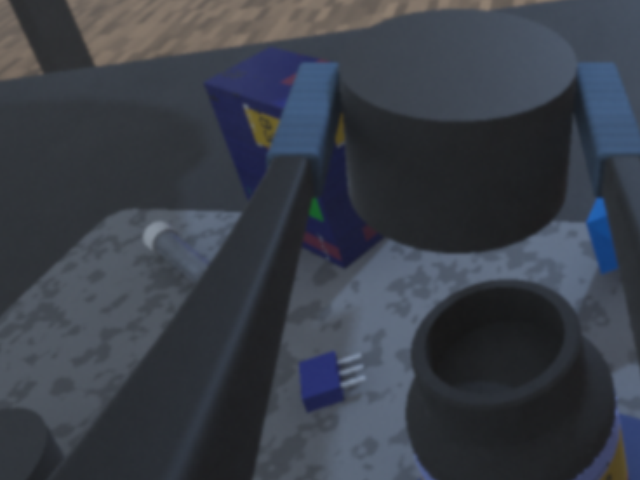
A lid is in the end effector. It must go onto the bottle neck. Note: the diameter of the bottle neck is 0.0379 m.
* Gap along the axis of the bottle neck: 40.9 mm
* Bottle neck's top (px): [494, 336]
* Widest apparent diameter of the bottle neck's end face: 166 px
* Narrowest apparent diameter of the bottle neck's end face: 122 px
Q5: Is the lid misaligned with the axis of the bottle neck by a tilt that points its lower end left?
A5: Yes
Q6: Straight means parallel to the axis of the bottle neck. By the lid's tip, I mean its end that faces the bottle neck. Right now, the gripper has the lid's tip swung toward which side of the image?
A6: Left
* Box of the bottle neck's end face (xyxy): [413, 279, 577, 404]
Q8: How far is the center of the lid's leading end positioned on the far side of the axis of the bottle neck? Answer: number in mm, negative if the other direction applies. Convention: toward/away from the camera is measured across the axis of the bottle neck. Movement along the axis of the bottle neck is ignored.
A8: +0.4
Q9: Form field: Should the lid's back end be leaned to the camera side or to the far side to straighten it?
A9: The back end should be leaned 4.4° to the far side.
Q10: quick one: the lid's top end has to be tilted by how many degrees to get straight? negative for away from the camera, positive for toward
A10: -4.4°
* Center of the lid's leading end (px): [457, 181]
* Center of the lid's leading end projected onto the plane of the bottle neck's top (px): [494, 334]
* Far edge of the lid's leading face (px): [445, 123]
